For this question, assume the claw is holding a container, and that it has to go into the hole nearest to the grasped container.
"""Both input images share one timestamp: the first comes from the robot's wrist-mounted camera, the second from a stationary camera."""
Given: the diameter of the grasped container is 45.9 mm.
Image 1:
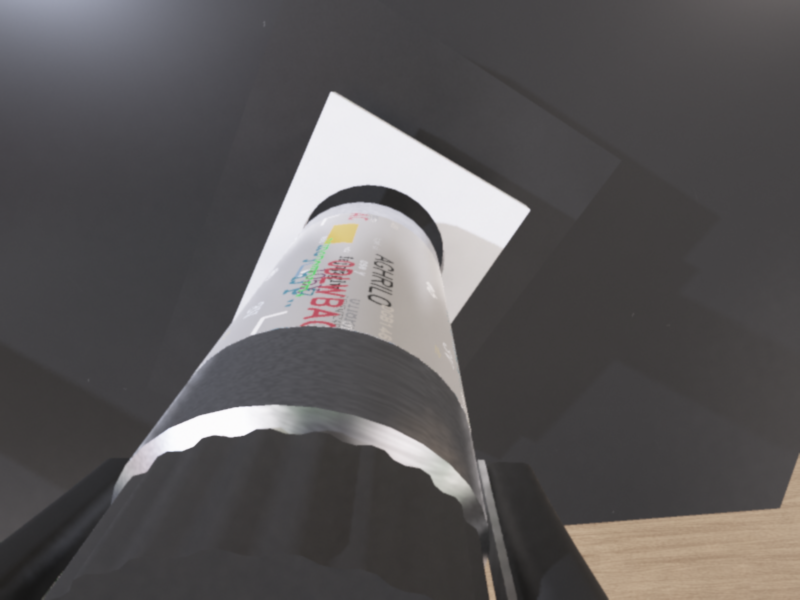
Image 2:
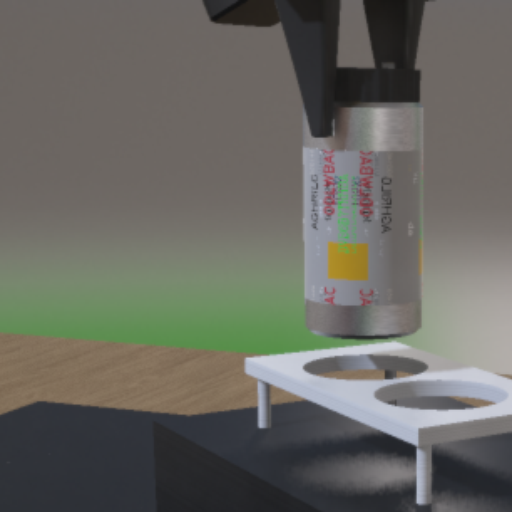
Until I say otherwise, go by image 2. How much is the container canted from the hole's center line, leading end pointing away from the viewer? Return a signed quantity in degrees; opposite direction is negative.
0
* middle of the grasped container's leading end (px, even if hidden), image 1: (364,275)
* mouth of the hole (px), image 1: (371,258)
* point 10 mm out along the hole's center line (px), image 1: (368,270)
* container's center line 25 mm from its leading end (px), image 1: (356,313)
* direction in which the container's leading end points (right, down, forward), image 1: [0.01, -0.44, 0.90]
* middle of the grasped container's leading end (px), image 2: (363,329)
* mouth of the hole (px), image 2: (365,366)
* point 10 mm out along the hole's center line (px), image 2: (365,342)
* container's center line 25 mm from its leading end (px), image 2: (363,267)
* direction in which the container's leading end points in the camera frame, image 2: [-0.03, 0.98, 0.22]
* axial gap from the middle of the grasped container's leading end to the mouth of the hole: 15 mm
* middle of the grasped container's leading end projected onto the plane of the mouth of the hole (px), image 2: (364,367)
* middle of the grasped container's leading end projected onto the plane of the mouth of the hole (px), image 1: (369,257)
